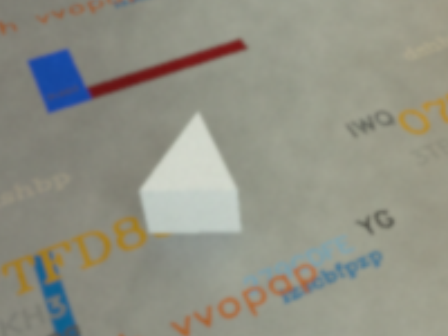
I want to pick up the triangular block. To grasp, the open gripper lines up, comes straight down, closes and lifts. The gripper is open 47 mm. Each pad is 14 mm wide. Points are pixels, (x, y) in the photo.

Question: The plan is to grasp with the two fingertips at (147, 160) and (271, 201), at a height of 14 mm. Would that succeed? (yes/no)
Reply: yes
